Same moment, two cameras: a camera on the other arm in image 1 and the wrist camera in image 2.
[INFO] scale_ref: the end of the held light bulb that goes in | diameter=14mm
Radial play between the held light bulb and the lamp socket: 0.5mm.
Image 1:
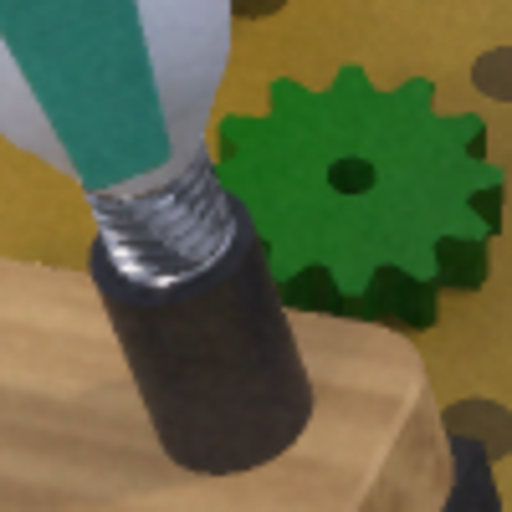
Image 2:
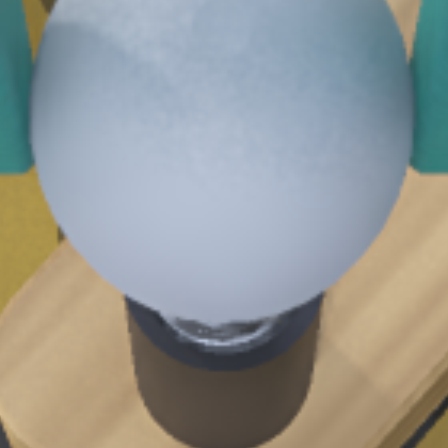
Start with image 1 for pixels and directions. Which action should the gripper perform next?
It's lined up and straight, so push it straight in.
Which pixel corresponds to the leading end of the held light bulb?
[173, 242]
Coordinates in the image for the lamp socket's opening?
[170, 244]
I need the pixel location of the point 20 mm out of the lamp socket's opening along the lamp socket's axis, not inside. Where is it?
[118, 106]
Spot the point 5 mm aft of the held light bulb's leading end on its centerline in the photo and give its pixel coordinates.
[161, 209]
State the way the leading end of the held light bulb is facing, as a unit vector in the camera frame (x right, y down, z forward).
[0.22, 0.67, 0.71]
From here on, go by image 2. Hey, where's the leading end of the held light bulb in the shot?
[221, 272]
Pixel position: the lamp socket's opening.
[223, 268]
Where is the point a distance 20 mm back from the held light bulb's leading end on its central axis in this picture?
[221, 180]
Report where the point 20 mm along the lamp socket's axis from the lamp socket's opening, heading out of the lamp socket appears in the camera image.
[223, 177]
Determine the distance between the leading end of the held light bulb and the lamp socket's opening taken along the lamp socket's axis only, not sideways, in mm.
0.2
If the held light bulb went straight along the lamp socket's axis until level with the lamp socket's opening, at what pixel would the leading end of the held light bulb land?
[221, 272]
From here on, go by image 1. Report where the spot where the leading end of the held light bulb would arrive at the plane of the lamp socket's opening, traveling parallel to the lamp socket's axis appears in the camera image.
[174, 243]
